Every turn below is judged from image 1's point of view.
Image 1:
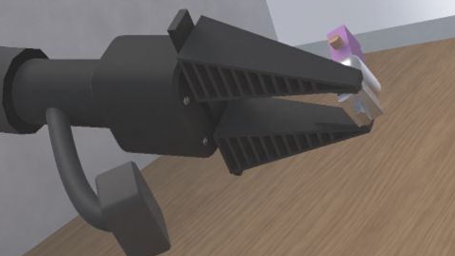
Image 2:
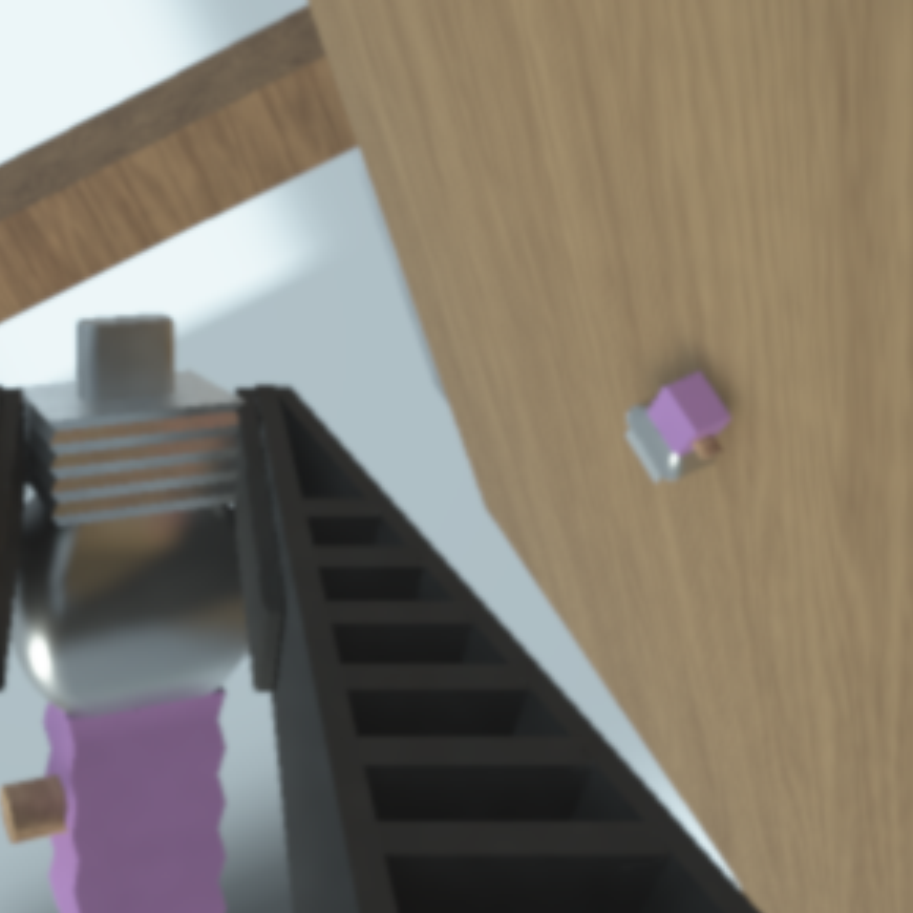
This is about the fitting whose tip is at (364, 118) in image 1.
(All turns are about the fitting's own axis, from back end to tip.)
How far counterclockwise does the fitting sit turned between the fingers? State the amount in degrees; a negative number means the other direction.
+18

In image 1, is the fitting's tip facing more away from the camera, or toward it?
toward

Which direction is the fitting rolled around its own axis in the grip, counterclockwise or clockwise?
counterclockwise
